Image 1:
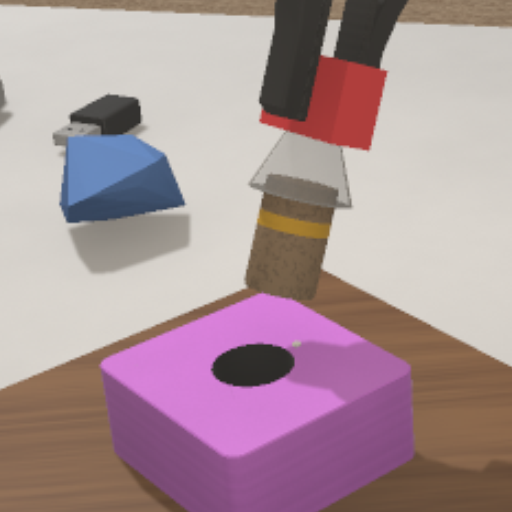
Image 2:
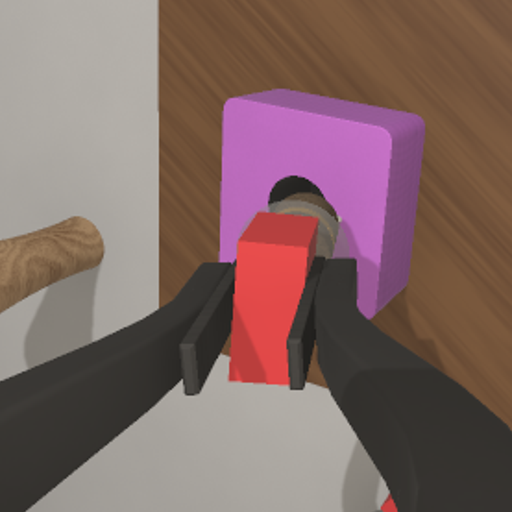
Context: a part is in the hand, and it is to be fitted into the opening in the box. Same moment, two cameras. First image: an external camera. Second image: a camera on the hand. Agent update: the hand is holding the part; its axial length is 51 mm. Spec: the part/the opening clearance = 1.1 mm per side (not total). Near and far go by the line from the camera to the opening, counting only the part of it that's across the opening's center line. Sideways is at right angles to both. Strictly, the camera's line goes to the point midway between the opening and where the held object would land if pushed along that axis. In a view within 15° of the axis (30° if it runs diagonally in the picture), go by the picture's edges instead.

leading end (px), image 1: x=279, y=291
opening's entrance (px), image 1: x=253, y=364
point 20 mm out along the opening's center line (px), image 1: x=244, y=282
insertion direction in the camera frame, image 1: [0.02, 0.90, 0.45]
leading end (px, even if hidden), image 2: x=305, y=224
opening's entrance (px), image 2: x=297, y=209
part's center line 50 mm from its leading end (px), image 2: x=269, y=311
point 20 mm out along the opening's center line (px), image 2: x=251, y=232
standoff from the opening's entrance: 13.2 mm
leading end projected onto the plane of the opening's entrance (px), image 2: x=333, y=208
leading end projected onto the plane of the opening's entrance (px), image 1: x=284, y=343
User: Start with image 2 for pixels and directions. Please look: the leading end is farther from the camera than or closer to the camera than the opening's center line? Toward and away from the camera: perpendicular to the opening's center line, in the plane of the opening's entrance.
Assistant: closer
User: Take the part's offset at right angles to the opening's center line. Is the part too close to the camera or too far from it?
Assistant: Too close
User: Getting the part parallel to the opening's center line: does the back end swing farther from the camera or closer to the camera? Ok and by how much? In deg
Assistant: farther, 21.8°
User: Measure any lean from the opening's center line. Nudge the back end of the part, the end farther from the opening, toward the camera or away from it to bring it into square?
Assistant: Away from it
